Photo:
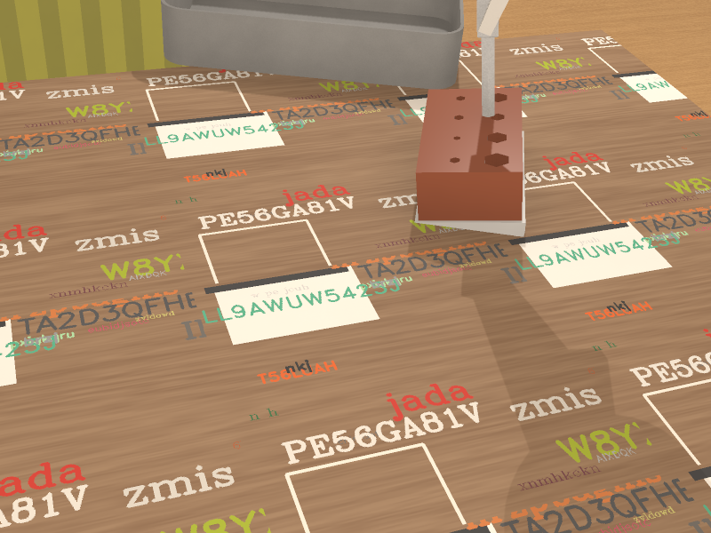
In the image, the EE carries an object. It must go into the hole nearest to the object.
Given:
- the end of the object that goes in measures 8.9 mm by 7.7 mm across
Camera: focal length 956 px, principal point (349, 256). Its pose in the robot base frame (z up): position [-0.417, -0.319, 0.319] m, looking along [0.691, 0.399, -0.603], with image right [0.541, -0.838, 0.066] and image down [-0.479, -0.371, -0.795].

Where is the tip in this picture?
(488, 114)
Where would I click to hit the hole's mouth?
(497, 116)
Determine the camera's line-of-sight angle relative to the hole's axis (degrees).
62
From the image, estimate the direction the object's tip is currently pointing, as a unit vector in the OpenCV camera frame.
[0.09, 0.81, 0.58]
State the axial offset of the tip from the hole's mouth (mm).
0.1
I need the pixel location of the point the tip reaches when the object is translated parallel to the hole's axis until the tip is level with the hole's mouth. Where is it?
(488, 114)
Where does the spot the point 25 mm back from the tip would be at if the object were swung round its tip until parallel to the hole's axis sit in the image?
(488, 76)
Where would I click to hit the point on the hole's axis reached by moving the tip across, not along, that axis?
(497, 116)
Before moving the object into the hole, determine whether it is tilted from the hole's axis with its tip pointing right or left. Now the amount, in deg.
0°
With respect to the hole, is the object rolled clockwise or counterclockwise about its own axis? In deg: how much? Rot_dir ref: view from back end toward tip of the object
Can't tell exactly from this view: somewhere between 7° clockwise and 26° counterclockwise. A closer look or another angle would help.
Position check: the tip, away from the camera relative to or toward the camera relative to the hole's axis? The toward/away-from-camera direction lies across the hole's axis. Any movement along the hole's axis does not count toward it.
away
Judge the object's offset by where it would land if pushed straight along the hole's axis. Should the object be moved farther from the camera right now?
No
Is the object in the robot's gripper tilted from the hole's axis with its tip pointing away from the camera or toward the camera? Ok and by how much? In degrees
0°
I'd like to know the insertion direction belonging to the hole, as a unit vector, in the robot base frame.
[0.07, -0.14, -0.99]
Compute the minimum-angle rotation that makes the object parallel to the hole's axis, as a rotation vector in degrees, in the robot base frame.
[0, 0, 0]
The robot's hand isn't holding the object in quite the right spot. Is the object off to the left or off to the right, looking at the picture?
It's off to the left.
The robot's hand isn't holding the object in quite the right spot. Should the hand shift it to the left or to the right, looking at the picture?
It should shift it to the right.
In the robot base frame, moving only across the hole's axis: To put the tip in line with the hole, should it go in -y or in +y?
-y
